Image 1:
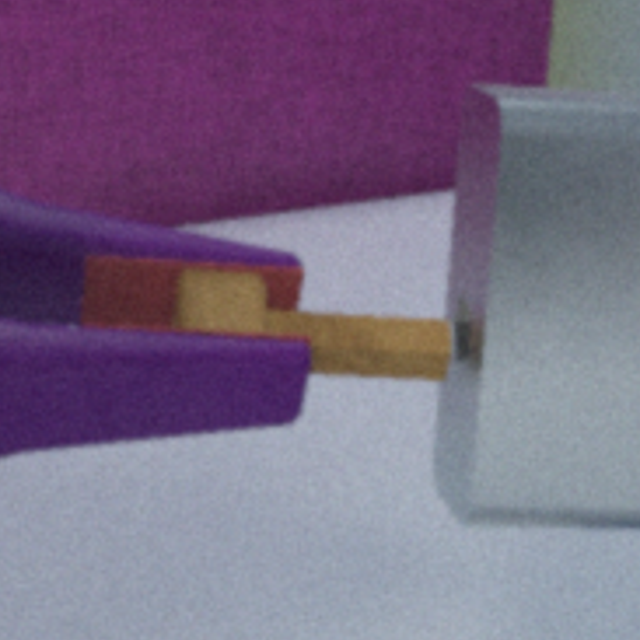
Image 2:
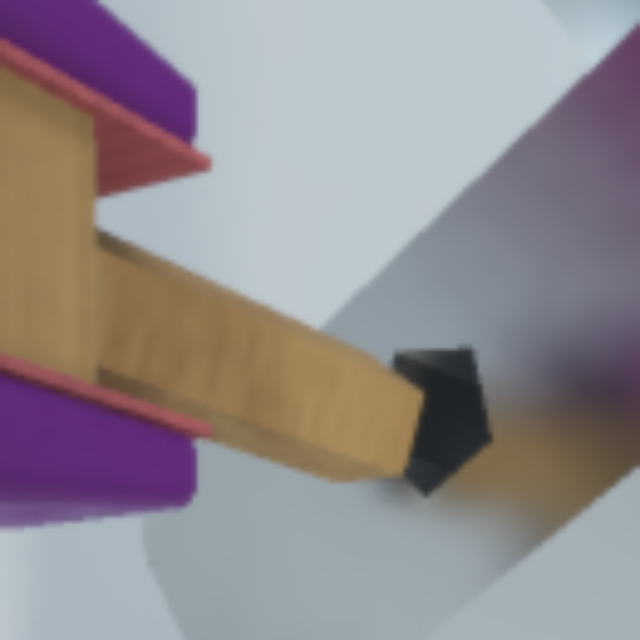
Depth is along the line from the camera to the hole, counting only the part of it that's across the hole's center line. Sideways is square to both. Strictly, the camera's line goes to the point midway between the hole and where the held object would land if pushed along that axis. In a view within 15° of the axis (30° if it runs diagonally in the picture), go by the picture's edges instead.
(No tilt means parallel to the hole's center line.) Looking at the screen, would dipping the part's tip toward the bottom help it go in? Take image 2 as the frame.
No

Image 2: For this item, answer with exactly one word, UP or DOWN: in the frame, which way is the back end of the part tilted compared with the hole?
UP

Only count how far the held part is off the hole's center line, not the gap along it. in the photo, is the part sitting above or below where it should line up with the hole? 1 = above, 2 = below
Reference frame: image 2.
2

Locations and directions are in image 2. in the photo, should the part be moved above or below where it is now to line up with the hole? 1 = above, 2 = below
1

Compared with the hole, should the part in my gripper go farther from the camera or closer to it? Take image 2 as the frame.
It should go closer to the camera.
